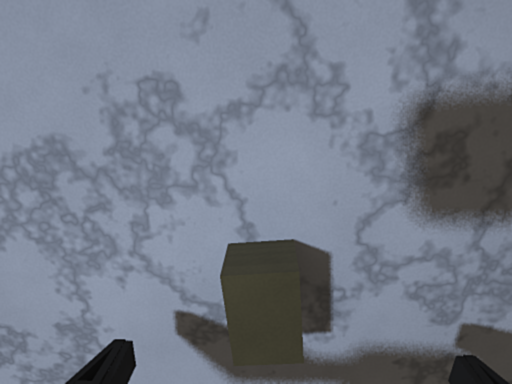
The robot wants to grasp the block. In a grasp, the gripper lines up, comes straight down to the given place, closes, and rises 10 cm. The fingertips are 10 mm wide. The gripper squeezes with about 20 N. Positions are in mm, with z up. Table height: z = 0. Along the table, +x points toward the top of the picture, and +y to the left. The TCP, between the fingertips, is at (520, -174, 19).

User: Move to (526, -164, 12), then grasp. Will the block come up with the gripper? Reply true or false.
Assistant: true
